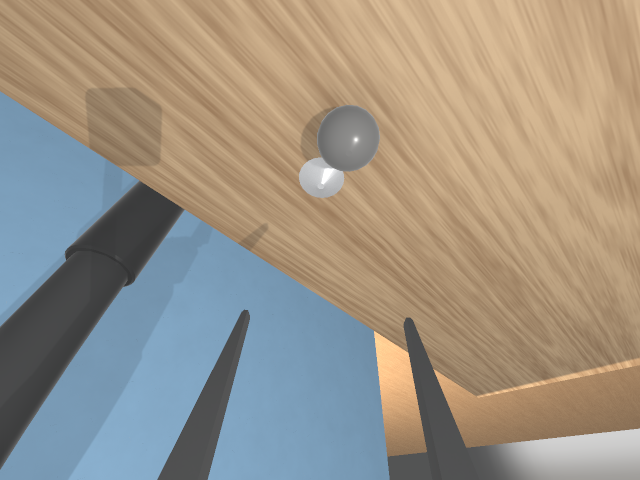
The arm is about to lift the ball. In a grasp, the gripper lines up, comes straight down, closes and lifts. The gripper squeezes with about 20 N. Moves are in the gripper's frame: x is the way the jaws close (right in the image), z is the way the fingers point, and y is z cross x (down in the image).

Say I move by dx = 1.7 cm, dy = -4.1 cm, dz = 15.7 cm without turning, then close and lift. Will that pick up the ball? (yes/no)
no

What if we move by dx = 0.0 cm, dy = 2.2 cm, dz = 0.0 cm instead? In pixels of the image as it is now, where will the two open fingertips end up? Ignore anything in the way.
[256, 337] and [395, 344]

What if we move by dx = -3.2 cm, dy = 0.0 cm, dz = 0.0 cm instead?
[179, 310] and [332, 317]

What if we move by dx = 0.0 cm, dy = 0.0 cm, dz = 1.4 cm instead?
[255, 288] and [399, 295]

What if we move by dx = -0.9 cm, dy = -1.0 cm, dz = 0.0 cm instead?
[225, 299] and [389, 306]

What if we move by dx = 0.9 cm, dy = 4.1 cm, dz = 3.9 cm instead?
[288, 296] and [395, 301]

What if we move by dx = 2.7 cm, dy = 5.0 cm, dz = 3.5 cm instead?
[314, 310] and [420, 315]

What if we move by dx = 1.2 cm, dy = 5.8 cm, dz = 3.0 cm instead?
[291, 322] and [395, 327]

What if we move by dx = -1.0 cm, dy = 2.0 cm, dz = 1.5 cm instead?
[244, 309] and [373, 315]
